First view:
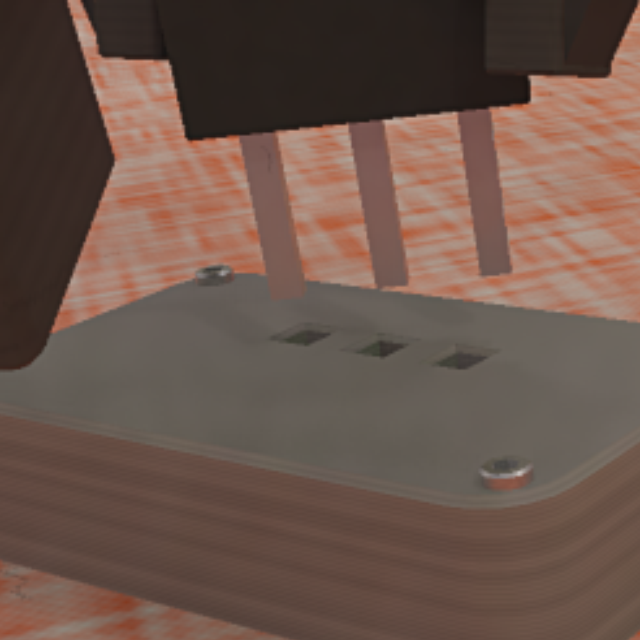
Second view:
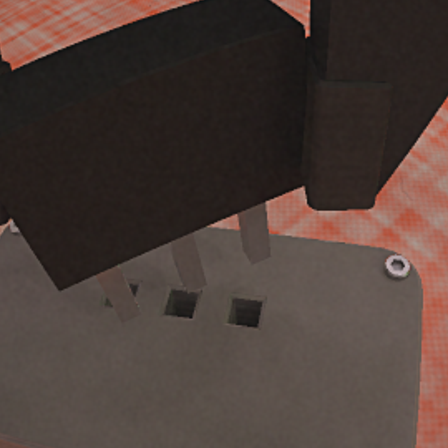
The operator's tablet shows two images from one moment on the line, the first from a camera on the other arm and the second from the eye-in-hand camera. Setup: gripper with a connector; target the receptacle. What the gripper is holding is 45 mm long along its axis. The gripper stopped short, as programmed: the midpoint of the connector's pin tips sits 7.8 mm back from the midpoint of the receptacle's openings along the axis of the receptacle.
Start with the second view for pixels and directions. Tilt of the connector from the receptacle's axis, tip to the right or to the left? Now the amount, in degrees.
right, 1.4 degrees

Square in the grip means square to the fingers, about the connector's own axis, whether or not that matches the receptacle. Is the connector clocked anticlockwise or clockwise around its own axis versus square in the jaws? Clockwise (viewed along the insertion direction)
anticlockwise

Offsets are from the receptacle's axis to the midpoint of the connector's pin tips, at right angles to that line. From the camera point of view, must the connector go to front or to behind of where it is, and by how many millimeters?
To behind, 1.7 mm

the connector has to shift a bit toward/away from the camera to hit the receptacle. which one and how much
away, 1.7 mm

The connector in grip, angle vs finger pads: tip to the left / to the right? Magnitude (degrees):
right, 4.6 degrees

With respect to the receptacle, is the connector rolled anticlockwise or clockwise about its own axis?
anticlockwise

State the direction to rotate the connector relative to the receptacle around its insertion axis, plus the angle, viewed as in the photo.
clockwise, 36.2°

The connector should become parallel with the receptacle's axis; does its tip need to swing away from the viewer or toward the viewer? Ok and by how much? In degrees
away, 2.6 degrees

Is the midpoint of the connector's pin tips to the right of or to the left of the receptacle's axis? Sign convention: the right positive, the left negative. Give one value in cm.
0.31

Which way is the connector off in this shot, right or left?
It's off to the right.

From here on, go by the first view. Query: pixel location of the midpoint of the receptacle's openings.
[380, 344]

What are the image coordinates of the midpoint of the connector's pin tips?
[392, 283]

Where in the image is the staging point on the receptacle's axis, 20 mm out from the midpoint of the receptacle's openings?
[352, 175]

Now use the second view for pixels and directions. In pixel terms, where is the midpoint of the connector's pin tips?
[193, 281]

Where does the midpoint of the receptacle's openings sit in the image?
[180, 301]

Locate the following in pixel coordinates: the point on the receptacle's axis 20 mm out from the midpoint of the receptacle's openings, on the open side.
[159, 235]

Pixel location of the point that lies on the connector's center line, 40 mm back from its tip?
[134, 84]

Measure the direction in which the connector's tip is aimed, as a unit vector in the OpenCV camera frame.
[0.10, 0.54, 0.84]

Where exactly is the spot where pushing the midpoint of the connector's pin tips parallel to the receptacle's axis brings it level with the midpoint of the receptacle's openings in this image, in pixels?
[199, 304]

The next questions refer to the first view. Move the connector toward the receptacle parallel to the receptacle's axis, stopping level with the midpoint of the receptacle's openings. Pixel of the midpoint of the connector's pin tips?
[403, 348]
